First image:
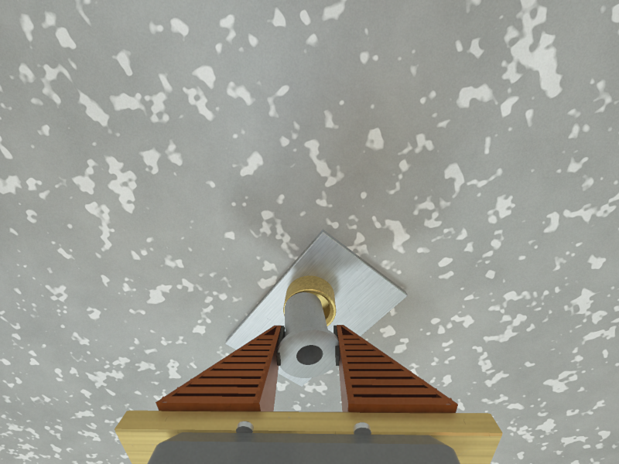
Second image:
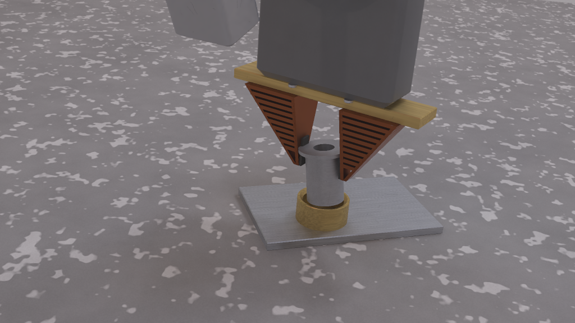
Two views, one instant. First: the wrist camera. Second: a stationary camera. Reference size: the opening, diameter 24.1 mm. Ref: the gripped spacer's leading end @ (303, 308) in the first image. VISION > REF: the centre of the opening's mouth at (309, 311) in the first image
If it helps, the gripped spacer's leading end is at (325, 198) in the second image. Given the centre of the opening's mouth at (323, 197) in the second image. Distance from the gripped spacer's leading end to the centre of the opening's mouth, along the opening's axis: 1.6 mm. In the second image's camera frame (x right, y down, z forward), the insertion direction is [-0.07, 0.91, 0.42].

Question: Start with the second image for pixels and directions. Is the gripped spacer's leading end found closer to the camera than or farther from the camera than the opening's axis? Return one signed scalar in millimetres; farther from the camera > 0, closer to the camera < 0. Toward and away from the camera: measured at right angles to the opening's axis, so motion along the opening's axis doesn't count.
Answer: -5
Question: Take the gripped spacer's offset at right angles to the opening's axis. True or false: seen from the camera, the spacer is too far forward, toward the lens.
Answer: True
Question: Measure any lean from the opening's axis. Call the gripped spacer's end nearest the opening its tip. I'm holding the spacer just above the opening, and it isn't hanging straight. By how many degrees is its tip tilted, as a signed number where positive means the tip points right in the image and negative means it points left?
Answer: 7.3°
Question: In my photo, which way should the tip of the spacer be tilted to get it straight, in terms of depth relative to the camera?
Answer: Away from the camera
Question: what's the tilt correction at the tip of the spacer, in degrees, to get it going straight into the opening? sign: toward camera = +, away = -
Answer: -3.6°
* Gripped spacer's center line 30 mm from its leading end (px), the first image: (309, 352)
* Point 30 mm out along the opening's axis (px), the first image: (307, 356)
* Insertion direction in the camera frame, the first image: [0.03, -0.37, 0.93]
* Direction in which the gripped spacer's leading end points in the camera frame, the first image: [-0.12, -0.36, 0.93]
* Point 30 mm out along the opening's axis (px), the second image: (328, 150)
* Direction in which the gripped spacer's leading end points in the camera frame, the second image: [0.05, 0.94, 0.35]
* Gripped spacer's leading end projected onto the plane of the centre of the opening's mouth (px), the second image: (325, 201)
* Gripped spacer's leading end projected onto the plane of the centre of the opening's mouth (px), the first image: (303, 306)
